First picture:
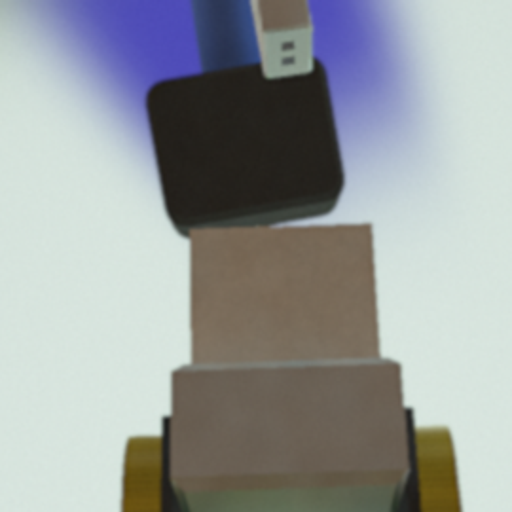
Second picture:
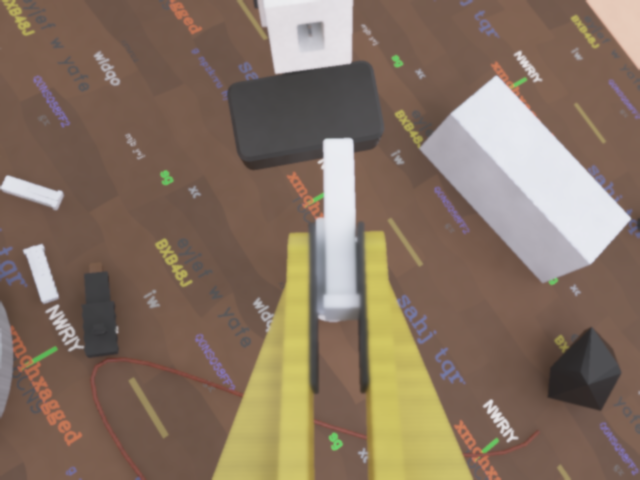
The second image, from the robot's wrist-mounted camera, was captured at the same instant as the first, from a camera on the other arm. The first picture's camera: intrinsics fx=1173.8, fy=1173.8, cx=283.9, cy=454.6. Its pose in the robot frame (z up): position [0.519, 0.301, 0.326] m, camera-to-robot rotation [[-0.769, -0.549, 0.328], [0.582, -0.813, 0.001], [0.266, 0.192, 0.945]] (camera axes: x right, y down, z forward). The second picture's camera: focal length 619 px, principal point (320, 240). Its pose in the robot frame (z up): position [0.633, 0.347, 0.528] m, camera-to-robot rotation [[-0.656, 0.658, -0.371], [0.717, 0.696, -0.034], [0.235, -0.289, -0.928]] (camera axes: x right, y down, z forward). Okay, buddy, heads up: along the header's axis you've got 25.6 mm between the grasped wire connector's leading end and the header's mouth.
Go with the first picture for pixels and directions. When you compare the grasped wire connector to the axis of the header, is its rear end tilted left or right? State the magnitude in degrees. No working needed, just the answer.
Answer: left, 8 degrees
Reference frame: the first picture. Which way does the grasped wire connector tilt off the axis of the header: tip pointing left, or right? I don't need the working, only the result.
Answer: right
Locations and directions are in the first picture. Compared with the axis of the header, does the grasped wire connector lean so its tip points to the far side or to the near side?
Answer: far side
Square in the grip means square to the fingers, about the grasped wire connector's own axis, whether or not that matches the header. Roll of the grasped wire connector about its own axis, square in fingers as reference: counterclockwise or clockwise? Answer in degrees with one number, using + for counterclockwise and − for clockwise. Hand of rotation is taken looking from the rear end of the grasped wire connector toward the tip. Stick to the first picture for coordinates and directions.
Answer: 0
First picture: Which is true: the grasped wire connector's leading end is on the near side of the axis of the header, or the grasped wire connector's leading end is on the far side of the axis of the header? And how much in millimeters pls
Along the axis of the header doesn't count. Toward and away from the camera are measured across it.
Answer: 0 mm
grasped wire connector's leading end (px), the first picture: (288, 53)
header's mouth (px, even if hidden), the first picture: (282, 277)
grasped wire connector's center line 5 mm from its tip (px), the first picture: (280, 12)
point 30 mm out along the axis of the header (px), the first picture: (273, 15)
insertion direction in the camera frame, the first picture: [0.03, 0.95, -0.32]
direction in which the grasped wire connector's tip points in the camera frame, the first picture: [0.16, 0.95, -0.28]
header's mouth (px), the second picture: (311, 37)
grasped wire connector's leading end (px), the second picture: (338, 149)
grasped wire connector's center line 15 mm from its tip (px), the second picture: (339, 228)
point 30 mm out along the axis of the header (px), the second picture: (334, 173)
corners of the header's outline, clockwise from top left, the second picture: (296, 24), (324, 20), (325, 49), (299, 53)
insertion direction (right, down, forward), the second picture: [-0.14, -0.92, 0.37]
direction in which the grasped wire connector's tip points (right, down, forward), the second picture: [-0.01, -0.94, 0.33]
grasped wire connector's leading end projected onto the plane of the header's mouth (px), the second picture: (318, 34)
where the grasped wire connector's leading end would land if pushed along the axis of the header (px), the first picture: (297, 278)
